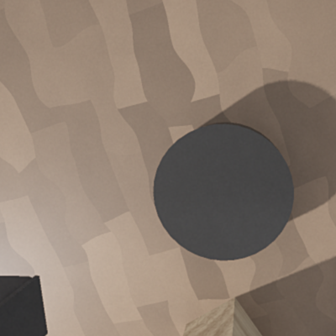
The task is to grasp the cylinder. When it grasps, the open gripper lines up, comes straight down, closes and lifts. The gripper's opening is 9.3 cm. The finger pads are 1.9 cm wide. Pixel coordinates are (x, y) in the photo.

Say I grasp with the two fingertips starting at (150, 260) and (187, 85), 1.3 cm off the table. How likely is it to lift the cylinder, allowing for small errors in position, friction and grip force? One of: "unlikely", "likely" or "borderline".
borderline
